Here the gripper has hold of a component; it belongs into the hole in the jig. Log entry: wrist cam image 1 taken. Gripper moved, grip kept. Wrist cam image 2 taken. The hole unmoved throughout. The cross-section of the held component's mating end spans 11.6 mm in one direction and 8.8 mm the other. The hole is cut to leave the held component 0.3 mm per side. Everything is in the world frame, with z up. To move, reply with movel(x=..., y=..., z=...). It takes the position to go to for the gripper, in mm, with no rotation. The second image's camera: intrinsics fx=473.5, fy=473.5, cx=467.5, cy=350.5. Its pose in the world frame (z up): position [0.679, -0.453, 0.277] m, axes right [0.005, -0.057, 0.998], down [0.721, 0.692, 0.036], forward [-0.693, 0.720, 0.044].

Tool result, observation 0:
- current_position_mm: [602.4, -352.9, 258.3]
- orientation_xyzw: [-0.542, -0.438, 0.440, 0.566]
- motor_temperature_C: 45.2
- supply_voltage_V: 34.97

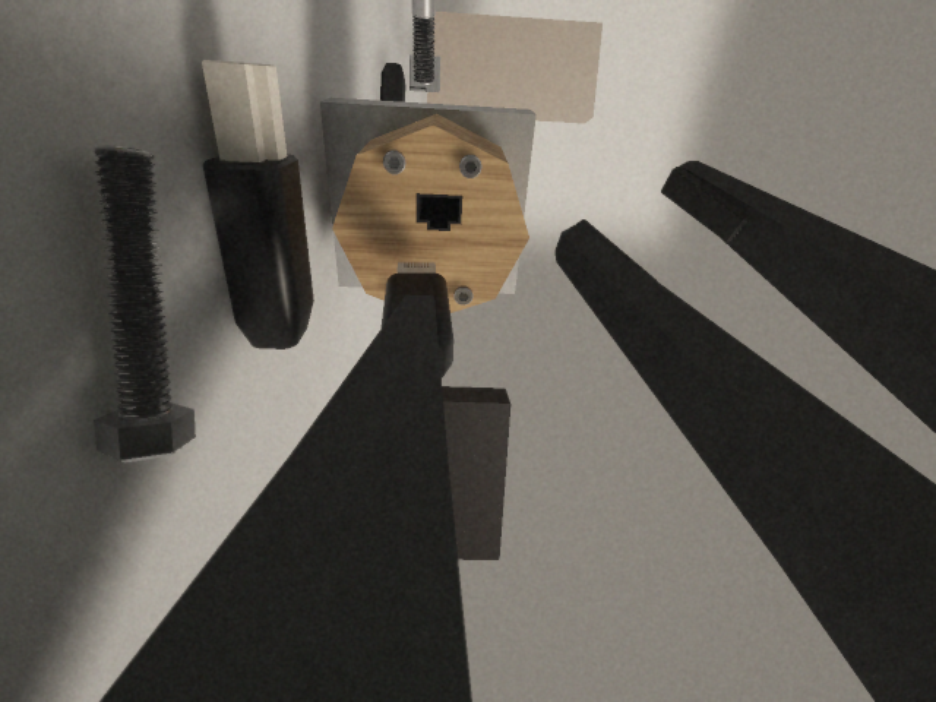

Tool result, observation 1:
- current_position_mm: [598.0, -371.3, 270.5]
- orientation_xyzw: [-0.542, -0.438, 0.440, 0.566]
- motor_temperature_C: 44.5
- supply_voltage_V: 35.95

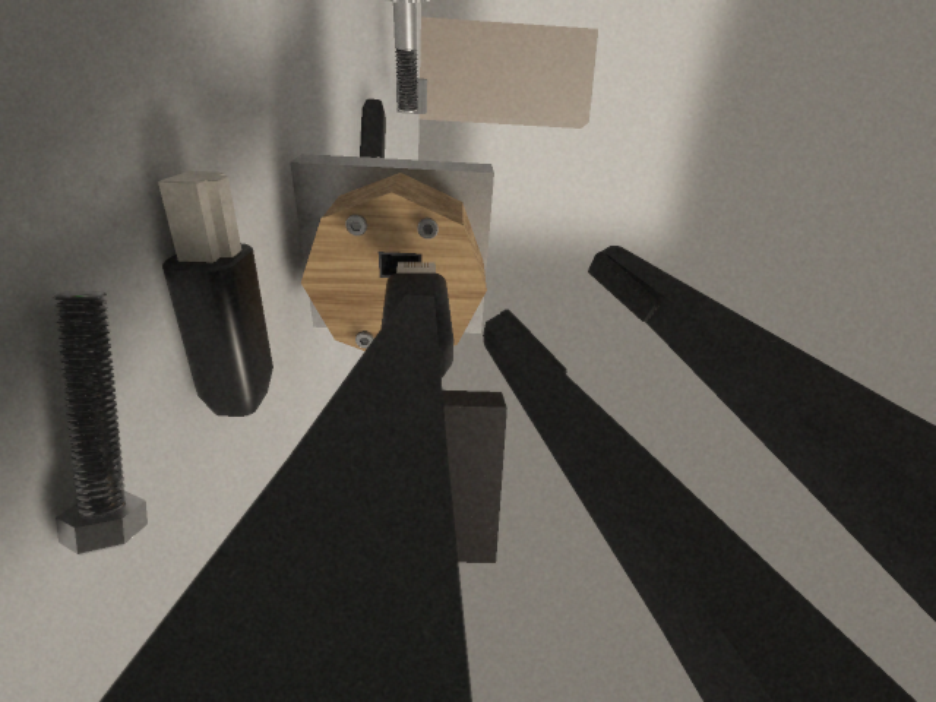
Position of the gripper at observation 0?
[602.4, -352.9, 258.3]

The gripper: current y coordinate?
-371.3 mm

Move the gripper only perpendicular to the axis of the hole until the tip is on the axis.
movel(x=598.1, y=-370.8, z=264.8)

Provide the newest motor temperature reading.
44.5 C
